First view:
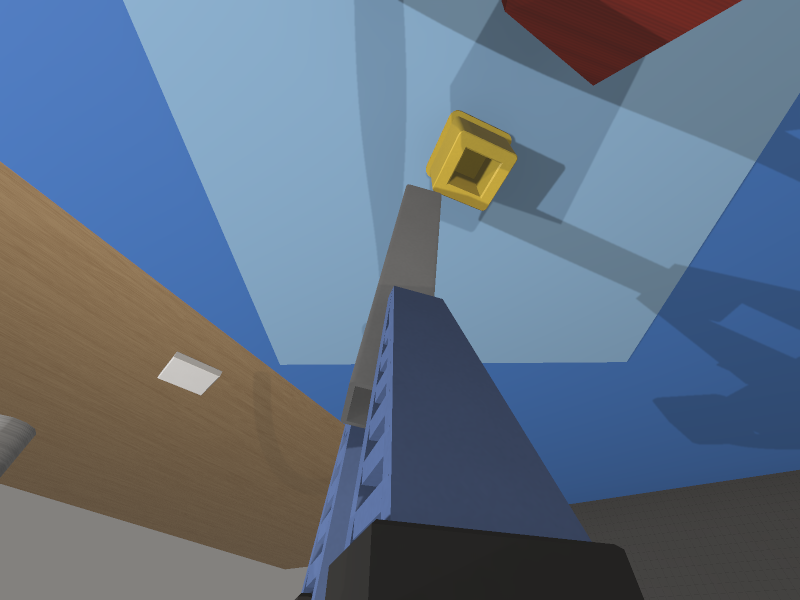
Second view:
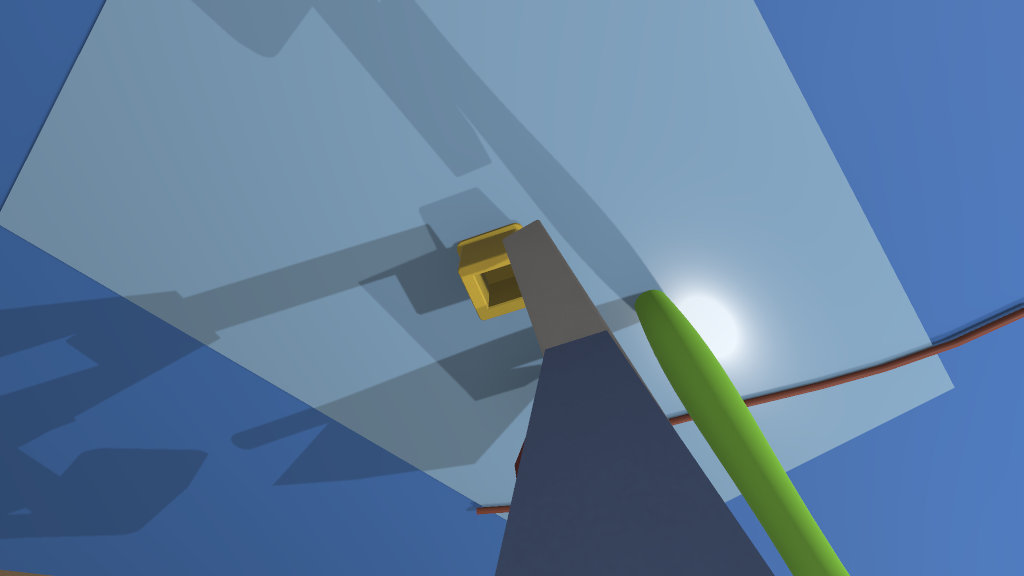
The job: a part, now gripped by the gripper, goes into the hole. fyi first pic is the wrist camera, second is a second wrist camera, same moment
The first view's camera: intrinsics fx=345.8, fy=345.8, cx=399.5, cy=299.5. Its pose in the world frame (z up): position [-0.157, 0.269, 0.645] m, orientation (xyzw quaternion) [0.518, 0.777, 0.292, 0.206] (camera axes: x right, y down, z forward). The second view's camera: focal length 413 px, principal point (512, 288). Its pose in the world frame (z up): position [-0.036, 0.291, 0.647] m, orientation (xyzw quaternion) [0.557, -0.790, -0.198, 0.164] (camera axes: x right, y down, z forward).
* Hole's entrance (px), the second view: (500, 286)
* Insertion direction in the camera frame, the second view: [-0.04, -0.50, 0.87]
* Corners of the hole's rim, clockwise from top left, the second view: (474, 276), (512, 264), (524, 296), (488, 307)
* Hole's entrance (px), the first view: (473, 174)
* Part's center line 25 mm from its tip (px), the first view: (414, 234)
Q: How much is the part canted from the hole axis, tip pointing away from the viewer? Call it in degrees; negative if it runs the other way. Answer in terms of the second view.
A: 1
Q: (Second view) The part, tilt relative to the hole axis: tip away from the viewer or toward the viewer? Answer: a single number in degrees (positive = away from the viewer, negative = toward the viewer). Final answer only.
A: 1
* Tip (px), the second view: (529, 246)
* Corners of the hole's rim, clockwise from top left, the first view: (466, 148), (500, 163), (480, 197), (448, 184)
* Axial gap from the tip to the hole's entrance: 9.8 mm
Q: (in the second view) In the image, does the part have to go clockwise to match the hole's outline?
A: Yes.
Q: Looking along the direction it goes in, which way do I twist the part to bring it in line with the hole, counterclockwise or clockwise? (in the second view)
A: Twist it 9° clockwise.
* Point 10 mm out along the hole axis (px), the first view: (477, 184)
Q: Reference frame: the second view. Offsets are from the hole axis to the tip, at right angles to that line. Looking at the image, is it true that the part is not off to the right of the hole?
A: No
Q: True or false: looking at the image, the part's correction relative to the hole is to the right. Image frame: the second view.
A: False
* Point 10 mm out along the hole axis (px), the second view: (500, 299)
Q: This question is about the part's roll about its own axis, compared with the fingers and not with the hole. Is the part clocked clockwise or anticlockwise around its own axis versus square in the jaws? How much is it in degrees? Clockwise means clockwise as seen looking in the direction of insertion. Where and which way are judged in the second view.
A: Anticlockwise, 7°
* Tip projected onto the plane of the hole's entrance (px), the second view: (527, 235)
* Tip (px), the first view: (419, 205)
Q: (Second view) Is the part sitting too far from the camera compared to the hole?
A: No
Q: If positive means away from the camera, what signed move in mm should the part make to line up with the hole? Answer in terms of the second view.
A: +21.1 mm
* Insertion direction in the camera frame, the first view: [0.02, -0.67, 0.74]
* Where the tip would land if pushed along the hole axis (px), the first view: (419, 195)
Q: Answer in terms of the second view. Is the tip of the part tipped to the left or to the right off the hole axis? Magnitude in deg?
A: Left, 6°
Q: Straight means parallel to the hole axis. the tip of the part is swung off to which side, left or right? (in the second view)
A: left
